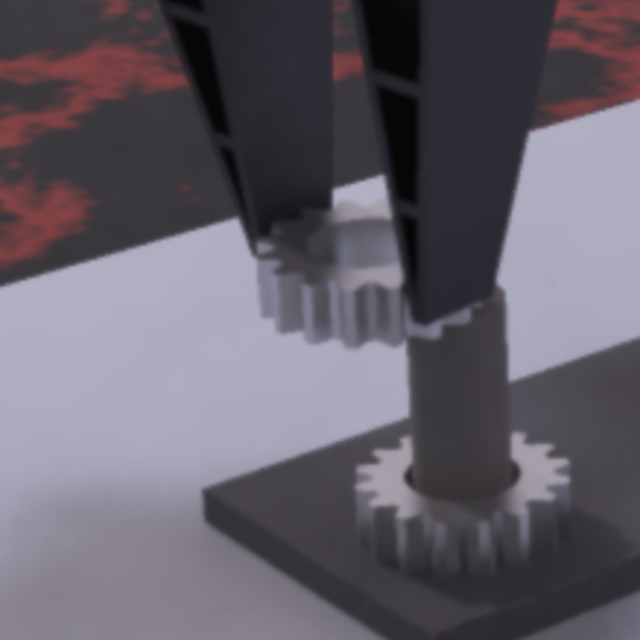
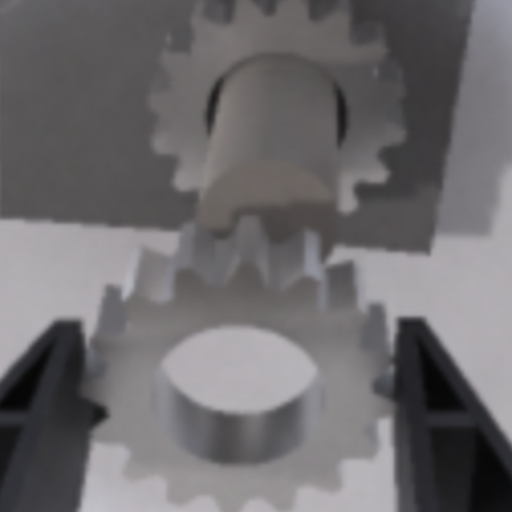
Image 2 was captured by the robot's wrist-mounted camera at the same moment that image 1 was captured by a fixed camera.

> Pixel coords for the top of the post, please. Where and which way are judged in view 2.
[267, 225]
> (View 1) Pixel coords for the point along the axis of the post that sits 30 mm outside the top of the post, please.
[445, 79]
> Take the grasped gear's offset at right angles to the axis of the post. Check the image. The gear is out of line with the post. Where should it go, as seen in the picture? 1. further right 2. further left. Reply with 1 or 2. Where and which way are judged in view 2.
1
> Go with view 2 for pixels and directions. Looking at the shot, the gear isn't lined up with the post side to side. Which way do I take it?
Right
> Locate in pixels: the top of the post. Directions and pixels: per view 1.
[455, 296]
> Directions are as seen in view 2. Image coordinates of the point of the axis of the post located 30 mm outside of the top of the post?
[251, 422]
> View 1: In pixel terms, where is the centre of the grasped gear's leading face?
[370, 300]
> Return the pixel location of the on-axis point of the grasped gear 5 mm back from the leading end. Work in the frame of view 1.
[369, 265]
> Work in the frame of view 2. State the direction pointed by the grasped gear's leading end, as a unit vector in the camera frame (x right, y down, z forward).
[-0.03, -0.61, 0.79]
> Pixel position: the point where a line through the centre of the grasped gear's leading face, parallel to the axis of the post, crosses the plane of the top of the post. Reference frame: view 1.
[371, 318]
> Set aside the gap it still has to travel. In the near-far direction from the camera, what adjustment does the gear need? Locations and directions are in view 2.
Move it nearer the camera.
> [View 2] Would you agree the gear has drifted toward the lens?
No
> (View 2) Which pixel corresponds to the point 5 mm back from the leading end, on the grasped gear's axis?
[239, 379]
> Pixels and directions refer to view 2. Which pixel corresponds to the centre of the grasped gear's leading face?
[240, 348]
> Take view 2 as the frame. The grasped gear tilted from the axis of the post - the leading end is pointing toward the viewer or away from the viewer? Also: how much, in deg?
0.8° toward
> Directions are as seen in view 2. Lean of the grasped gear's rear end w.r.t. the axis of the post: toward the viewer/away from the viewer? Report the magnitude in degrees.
0.8° away
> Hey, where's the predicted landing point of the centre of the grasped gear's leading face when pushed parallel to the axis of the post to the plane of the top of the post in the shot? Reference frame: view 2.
[242, 334]
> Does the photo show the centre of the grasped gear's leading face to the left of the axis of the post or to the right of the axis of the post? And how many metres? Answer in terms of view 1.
0.0109 m left
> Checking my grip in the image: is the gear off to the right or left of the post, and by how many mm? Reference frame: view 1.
Left, 10.9 mm
